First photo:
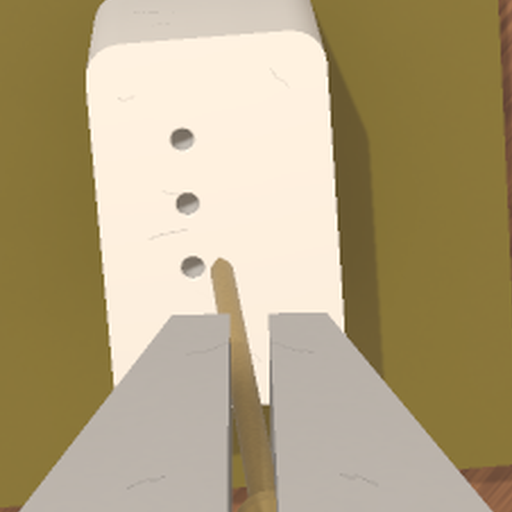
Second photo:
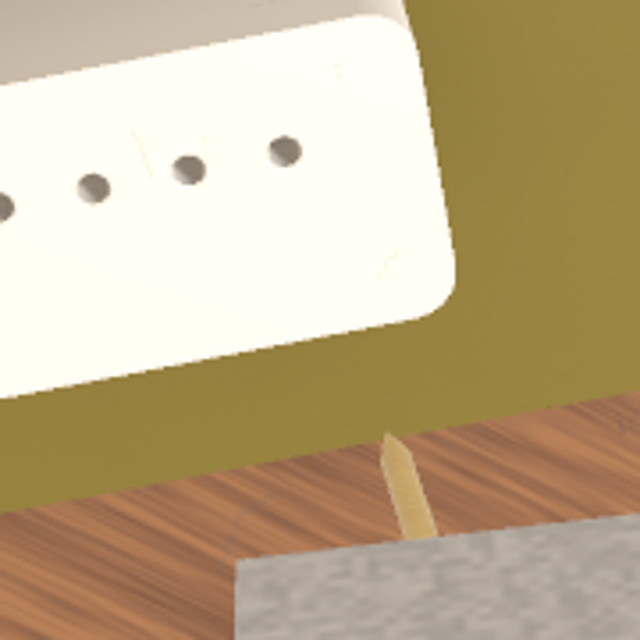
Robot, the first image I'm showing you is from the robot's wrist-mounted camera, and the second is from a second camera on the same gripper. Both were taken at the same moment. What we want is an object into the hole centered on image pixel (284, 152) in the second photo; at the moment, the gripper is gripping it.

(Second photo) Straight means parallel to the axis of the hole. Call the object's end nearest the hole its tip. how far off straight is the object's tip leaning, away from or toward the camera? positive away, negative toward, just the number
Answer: -3°

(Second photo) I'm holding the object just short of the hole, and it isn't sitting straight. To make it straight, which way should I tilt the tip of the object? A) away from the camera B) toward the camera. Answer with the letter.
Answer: A

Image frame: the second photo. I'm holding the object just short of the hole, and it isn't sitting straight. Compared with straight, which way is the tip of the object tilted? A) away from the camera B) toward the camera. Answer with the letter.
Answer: B

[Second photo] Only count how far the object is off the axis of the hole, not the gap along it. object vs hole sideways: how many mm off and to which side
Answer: 3 mm, right

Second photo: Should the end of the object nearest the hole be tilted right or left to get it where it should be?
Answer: right

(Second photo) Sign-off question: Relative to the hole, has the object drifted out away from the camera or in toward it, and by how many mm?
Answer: Out away from the camera, 3 mm
